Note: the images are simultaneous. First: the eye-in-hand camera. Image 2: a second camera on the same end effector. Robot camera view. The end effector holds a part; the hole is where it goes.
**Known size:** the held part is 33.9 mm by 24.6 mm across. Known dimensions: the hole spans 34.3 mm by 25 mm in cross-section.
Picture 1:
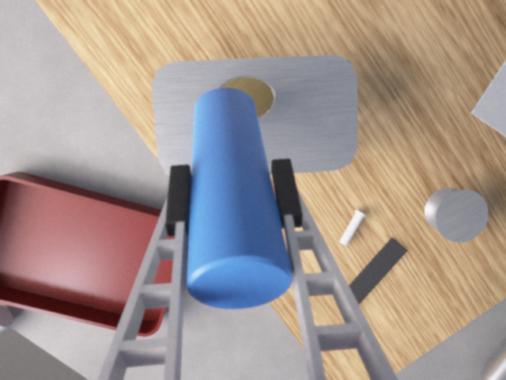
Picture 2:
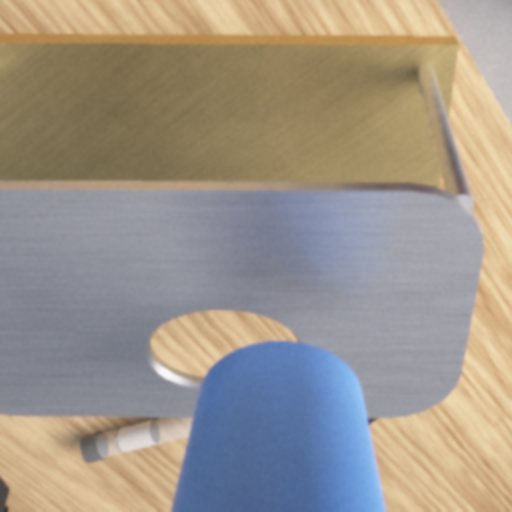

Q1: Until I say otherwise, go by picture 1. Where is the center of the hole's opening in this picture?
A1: (245, 98)

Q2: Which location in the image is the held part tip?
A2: (224, 107)

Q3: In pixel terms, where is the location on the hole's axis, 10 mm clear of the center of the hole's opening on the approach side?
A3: (246, 97)

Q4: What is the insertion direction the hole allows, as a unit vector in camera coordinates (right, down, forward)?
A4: [-0.06, -0.17, 0.98]

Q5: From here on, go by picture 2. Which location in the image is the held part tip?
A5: (280, 395)

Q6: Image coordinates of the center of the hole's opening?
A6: (224, 352)

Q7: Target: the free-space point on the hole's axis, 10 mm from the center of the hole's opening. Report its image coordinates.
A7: (221, 387)

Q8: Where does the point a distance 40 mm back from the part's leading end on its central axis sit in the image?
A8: (278, 499)

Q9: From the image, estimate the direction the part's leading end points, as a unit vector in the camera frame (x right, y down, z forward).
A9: [0.02, -0.12, 0.99]

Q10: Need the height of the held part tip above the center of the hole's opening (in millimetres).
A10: 16.0 mm

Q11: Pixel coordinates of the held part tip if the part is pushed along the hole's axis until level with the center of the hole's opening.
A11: (280, 337)

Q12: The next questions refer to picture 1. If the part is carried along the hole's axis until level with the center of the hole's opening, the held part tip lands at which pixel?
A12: (224, 108)

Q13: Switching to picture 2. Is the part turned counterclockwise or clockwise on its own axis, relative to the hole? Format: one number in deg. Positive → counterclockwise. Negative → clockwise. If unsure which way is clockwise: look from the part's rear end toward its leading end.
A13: 0

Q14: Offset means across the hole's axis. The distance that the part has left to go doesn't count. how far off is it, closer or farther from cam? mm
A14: closer, 5.5 mm

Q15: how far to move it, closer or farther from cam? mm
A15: farther, 5.5 mm

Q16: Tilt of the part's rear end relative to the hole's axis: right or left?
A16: left

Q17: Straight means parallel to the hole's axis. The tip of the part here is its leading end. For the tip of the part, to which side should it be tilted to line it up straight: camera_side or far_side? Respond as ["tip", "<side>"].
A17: ["tip", "camera_side"]

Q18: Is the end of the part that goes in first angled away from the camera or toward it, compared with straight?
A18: away

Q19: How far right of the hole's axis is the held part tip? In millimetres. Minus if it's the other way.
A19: 12.6

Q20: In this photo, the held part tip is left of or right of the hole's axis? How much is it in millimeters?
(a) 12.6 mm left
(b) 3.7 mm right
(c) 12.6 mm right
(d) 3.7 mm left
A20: c
